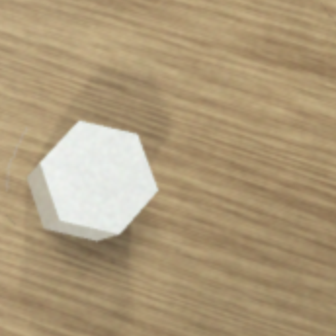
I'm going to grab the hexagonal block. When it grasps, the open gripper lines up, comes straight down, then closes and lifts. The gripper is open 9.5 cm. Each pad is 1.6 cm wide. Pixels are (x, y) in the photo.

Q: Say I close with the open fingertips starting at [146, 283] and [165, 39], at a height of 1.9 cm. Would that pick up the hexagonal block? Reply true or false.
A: false
